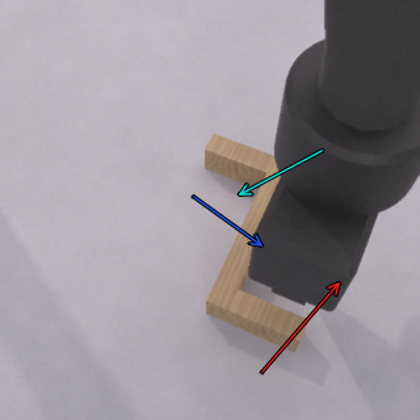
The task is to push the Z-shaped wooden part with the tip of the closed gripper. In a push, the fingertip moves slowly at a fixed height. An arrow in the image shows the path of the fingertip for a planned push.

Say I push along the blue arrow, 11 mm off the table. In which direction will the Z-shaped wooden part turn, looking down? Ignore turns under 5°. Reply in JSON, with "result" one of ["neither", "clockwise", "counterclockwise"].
{"result": "neither"}
